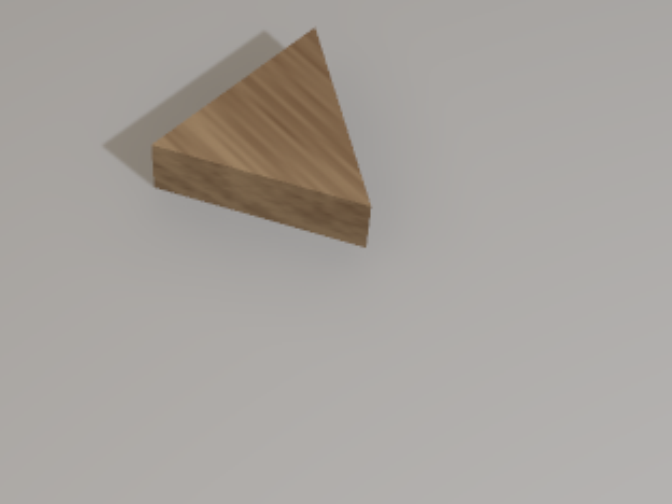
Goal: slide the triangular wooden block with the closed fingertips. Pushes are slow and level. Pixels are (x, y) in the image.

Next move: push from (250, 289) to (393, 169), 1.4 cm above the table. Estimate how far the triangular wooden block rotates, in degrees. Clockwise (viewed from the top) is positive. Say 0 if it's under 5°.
-46
